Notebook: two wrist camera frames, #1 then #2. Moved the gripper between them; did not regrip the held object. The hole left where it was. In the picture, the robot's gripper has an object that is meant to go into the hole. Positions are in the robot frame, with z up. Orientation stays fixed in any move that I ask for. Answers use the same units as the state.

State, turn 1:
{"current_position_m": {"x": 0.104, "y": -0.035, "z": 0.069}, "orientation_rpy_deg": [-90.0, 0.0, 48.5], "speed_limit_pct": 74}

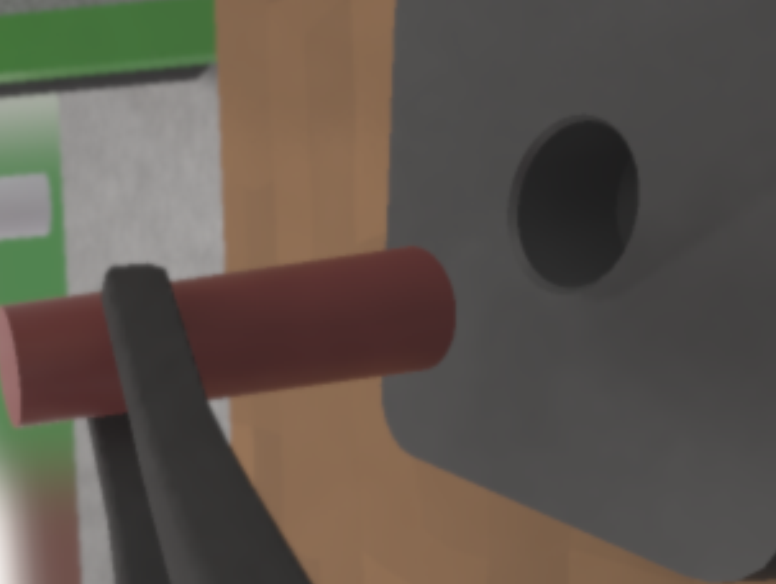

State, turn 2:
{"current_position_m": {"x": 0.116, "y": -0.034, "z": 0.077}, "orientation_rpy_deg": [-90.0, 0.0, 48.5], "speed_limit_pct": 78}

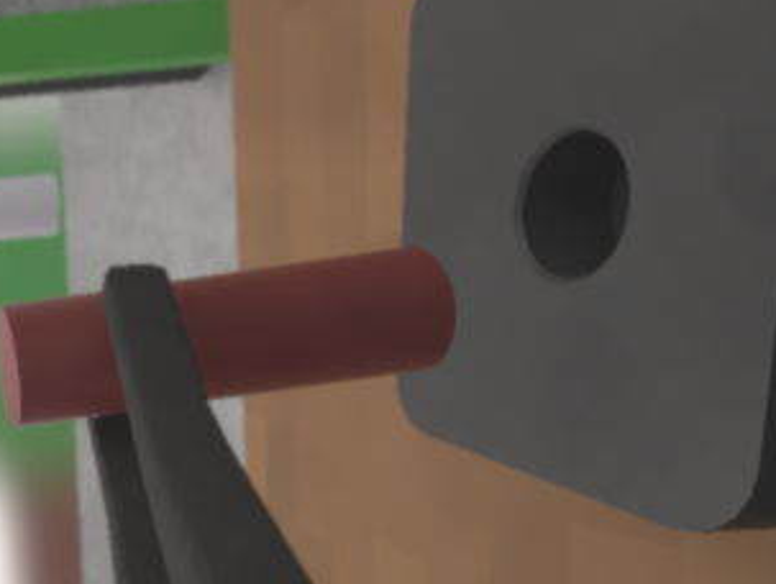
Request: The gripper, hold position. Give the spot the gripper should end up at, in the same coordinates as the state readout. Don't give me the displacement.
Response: {"x": 0.116, "y": -0.034, "z": 0.077}
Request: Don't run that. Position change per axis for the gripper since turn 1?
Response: {"x": 0.012, "y": 0.001, "z": 0.008}
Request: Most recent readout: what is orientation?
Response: [-90.0, 0.0, 48.5]
